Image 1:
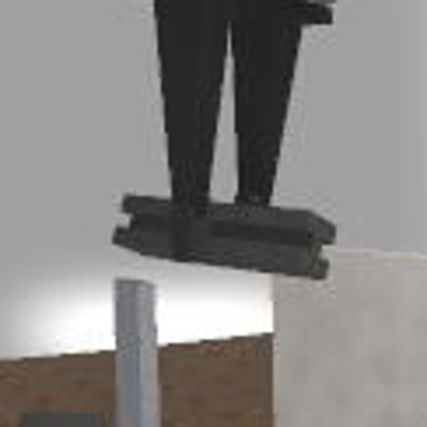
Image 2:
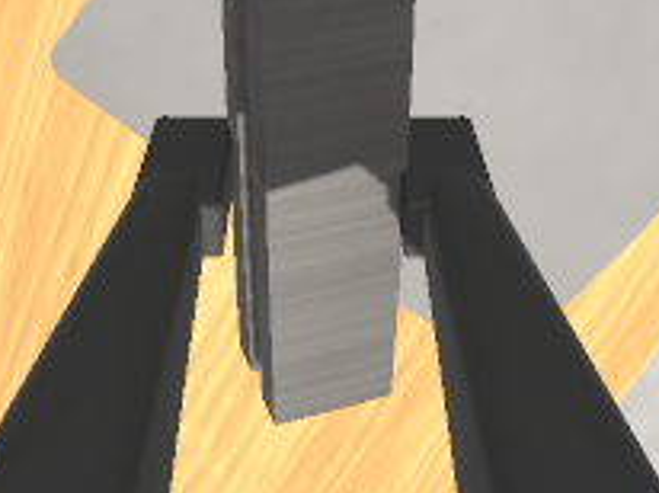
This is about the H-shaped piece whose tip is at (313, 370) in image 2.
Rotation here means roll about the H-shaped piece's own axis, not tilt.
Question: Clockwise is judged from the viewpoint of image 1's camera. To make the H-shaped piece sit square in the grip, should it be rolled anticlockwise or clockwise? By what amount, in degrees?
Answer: Anticlockwise, 19.7°
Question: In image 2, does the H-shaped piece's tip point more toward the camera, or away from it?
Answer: Away
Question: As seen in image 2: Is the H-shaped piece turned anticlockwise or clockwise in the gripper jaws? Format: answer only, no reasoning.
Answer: Anticlockwise
